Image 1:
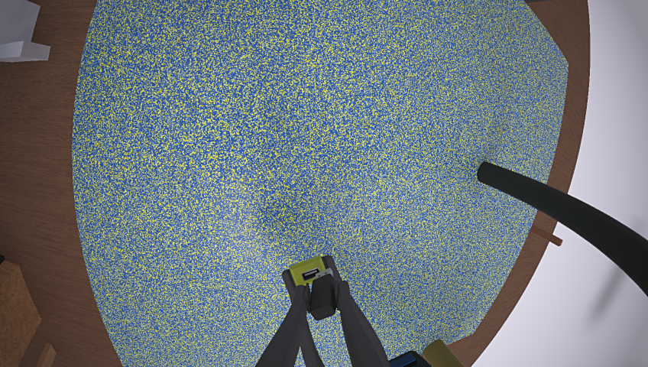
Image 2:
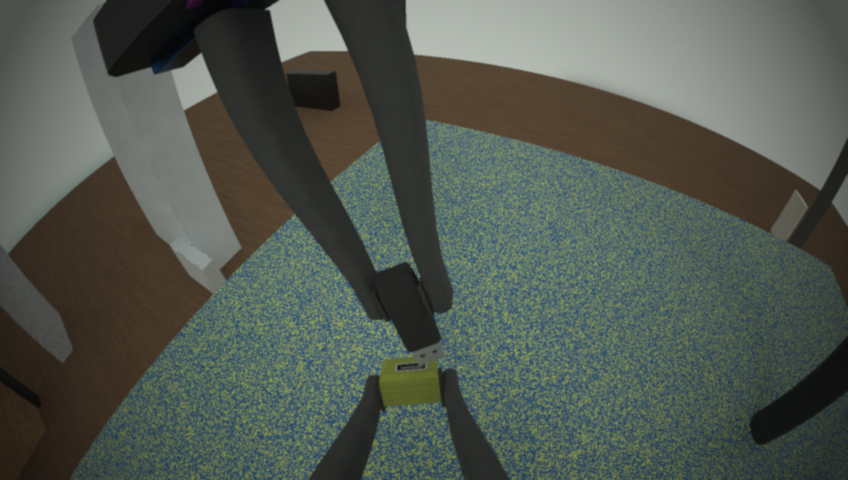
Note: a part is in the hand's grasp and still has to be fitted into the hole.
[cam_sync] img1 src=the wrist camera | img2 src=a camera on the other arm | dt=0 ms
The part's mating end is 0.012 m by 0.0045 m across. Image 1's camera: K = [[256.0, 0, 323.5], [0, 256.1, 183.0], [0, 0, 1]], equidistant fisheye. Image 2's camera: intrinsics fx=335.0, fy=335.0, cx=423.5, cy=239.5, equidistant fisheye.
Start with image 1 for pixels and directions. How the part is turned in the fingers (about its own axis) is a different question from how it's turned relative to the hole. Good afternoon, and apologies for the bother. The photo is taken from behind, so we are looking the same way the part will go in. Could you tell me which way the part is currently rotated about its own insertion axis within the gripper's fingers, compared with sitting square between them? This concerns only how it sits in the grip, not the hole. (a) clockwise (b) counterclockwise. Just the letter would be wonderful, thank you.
b

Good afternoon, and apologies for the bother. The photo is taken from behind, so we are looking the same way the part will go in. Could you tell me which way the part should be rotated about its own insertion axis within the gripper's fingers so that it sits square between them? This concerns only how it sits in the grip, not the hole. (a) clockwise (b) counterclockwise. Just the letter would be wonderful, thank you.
a

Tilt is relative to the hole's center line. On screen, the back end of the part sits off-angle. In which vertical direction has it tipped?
Down

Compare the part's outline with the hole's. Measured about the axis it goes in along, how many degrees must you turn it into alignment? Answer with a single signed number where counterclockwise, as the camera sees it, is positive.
-7 degrees

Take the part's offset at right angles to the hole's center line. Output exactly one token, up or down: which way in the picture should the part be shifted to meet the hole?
down

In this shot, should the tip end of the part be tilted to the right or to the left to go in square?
It should be tilted to the left.

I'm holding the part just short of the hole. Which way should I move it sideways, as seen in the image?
Left.

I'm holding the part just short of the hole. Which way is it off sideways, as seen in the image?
Right.

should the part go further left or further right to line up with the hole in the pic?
further left
